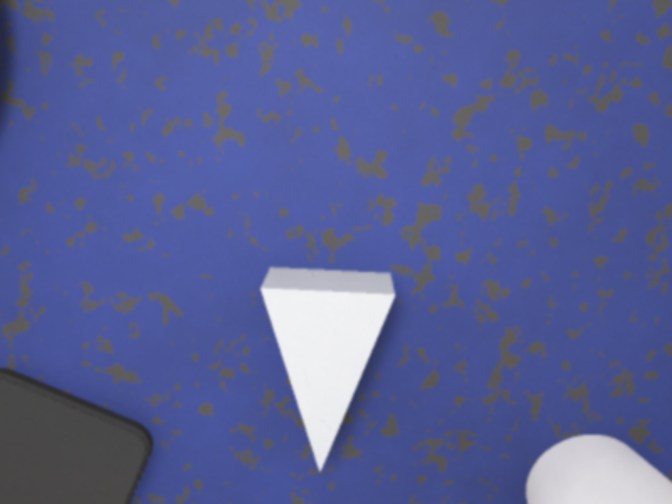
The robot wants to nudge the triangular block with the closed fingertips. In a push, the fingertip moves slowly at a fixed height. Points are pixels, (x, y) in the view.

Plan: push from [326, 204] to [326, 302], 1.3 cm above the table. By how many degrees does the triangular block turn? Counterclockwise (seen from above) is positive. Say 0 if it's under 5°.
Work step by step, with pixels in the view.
In the view, it goes mostly down.
The center of mass is at [326, 341].
The push's line passes through the center of mass.
Pushing down, through the center of mass, slides it with almost no turn.
Answer: 0
